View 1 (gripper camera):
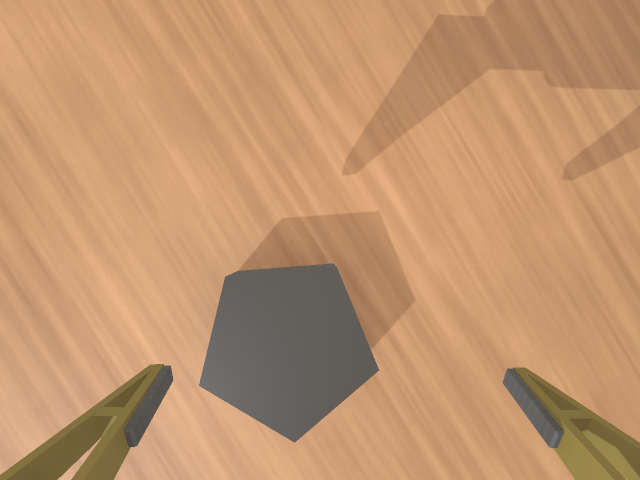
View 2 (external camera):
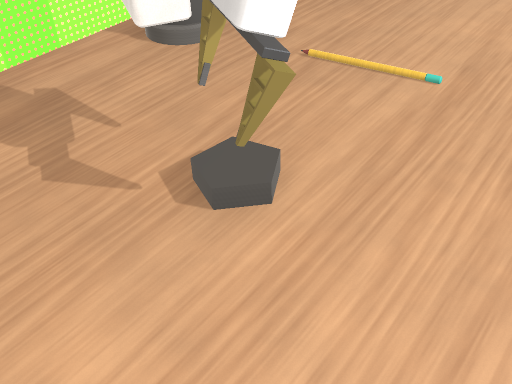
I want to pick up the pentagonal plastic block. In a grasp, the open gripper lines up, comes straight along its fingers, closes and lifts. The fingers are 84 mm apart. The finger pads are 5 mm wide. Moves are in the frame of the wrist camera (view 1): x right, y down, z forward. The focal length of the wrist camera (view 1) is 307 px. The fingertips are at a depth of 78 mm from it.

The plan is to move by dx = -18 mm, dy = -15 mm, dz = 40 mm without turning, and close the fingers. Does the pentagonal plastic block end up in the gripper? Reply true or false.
true

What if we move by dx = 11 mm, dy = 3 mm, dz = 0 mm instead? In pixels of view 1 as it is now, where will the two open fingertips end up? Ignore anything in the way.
(217, 382) and (547, 385)
